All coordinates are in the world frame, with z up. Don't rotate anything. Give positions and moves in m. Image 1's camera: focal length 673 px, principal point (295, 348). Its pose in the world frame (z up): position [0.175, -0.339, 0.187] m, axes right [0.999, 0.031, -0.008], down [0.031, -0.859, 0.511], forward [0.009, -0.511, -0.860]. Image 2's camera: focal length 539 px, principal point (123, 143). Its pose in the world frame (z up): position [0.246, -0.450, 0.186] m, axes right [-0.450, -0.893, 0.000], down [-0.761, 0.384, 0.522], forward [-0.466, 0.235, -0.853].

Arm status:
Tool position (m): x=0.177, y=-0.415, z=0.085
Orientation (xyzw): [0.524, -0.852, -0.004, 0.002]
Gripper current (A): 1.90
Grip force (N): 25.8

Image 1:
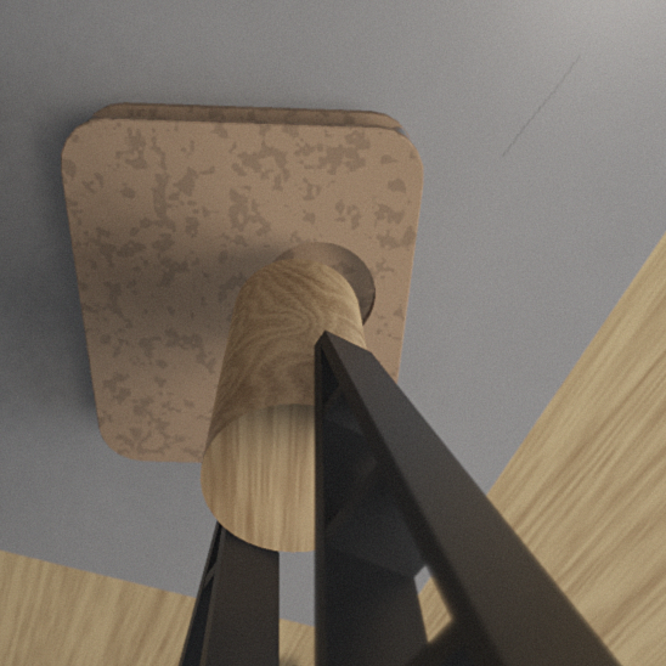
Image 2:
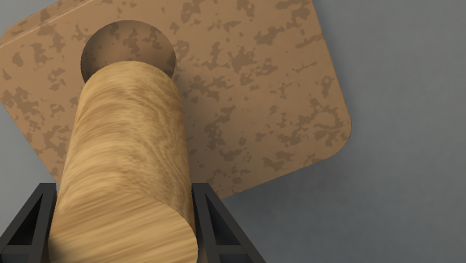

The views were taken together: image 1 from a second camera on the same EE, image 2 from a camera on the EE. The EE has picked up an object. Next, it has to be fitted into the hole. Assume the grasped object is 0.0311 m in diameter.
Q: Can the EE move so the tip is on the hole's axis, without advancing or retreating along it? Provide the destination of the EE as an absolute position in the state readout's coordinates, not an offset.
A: x=0.183, y=-0.417, z=0.085

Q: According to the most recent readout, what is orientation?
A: [0.524, -0.852, -0.004, 0.002]
